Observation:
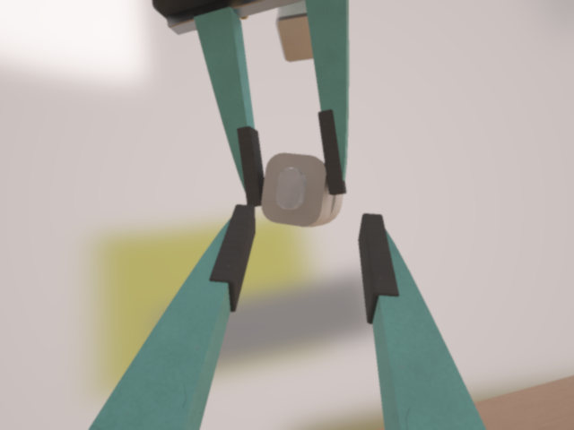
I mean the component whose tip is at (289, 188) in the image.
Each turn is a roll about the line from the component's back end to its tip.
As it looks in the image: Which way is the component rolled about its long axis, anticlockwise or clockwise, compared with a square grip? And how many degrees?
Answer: Clockwise, 15 degrees
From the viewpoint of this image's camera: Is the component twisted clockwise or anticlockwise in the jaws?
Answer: Clockwise
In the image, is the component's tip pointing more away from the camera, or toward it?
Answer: Toward
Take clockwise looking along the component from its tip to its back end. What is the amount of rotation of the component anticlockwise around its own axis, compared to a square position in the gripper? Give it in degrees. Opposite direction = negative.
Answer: -15
